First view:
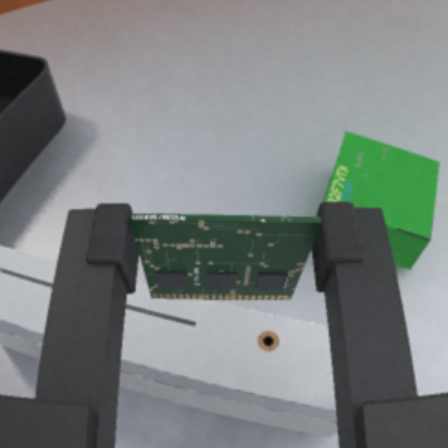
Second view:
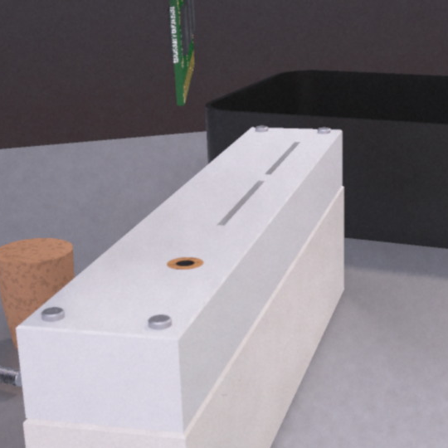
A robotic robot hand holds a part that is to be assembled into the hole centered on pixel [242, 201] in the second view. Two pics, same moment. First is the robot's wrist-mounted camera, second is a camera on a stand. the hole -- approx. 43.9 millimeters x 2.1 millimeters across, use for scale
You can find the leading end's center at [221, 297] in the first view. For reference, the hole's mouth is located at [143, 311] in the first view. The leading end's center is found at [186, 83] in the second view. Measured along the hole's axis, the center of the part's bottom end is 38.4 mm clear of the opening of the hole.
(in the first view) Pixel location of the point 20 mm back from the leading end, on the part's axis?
[223, 268]
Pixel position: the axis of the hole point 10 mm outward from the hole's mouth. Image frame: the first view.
[139, 300]
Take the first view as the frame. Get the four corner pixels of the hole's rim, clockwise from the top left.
[96, 295], [196, 321], [195, 326], [94, 300]
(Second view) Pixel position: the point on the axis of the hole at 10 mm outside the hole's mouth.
[241, 166]
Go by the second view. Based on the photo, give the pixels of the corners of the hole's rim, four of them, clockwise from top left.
[258, 180], [265, 180], [224, 225], [216, 225]
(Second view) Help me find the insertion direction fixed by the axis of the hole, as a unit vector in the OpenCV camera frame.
[0.02, 0.95, 0.32]
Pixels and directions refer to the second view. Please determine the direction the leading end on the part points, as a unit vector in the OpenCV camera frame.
[0.03, 0.93, 0.36]
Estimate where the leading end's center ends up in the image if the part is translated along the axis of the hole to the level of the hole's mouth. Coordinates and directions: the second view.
[194, 239]
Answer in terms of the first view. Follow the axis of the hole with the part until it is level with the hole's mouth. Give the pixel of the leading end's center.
[223, 338]
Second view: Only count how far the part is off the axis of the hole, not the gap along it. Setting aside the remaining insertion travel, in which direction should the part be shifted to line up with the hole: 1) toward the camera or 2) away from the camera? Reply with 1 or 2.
2
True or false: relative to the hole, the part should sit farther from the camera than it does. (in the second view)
True
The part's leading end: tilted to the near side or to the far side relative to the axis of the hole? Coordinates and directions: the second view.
Far side
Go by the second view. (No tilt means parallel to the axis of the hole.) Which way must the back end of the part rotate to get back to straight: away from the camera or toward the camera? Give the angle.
Away from the camera, 2.6°
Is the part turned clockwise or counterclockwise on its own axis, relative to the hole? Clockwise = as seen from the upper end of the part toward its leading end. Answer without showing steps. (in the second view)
Counterclockwise
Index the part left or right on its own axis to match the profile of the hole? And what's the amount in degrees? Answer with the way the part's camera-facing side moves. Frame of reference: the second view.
14.5° left
